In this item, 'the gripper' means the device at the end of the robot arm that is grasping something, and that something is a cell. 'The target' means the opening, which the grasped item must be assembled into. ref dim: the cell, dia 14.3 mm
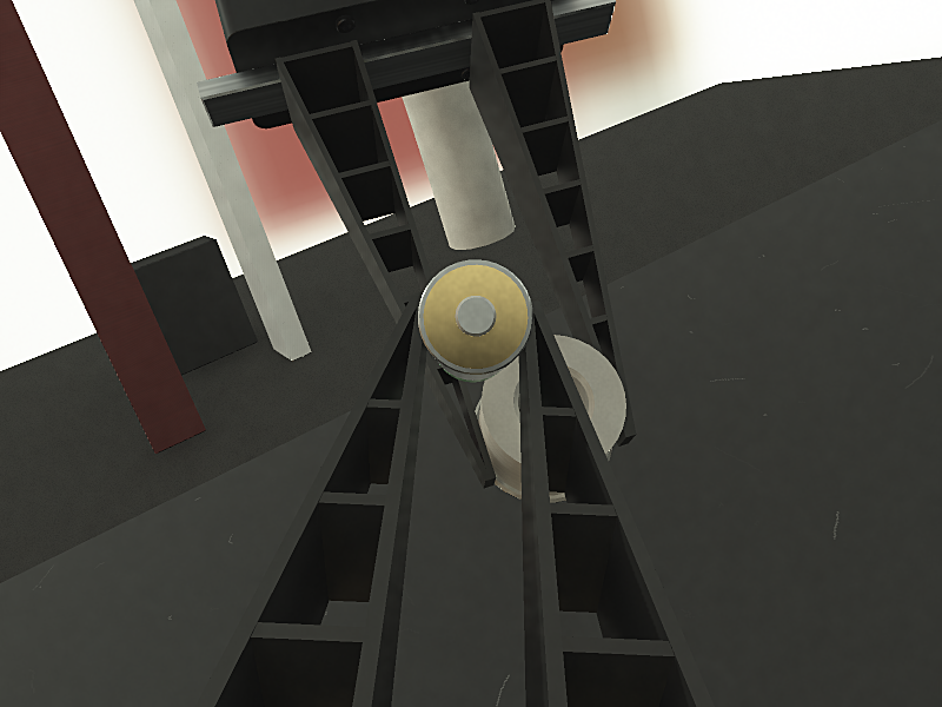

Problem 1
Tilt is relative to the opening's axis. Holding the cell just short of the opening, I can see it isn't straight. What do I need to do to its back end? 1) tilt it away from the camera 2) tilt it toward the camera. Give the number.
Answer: 1

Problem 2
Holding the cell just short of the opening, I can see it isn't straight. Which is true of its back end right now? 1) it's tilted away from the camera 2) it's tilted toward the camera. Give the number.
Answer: 2

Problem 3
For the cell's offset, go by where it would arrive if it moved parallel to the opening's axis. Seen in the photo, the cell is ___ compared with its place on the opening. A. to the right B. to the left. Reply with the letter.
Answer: B

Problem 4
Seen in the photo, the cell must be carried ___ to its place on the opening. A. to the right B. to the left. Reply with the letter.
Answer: A
